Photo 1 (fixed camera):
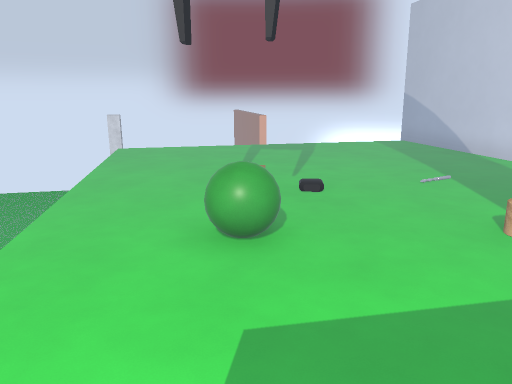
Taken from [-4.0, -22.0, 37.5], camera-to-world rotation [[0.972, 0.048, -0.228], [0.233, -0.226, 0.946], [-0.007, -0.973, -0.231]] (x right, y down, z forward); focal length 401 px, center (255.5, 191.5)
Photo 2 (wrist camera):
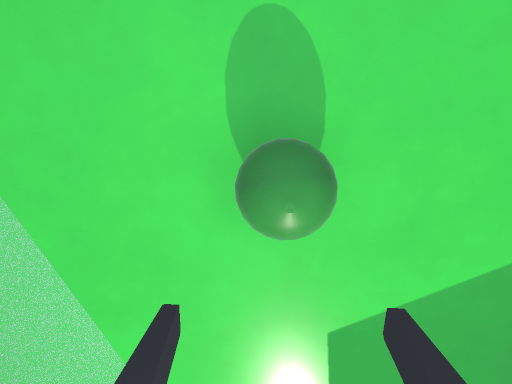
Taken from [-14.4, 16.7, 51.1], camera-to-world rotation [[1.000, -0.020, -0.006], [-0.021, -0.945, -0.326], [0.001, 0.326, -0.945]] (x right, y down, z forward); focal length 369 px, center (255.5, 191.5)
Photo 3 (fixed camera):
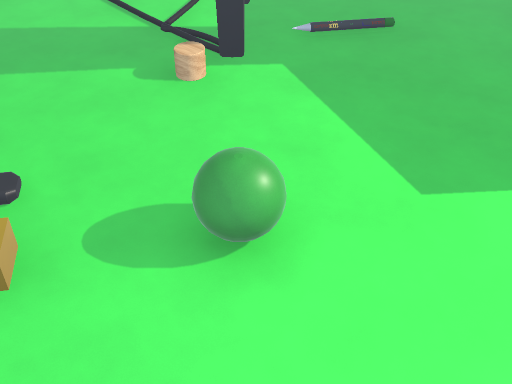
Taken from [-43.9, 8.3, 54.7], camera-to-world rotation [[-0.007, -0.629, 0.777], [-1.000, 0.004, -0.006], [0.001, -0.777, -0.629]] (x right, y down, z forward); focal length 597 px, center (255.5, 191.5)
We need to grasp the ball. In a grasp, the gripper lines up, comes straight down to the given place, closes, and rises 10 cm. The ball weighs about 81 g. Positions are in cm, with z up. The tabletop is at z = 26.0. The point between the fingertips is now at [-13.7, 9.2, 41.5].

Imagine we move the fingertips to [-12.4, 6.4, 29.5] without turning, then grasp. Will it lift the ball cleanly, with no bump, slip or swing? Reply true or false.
false

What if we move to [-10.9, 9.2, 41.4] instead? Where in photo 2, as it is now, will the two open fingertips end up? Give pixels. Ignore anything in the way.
[270, 313] and [473, 316]

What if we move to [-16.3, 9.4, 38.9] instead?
[124, 268] and [293, 271]
